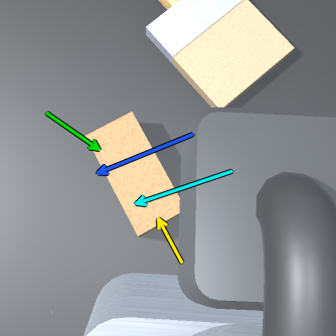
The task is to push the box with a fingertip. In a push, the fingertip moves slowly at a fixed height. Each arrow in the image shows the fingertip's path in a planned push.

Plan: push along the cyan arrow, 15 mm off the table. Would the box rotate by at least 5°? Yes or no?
Yes
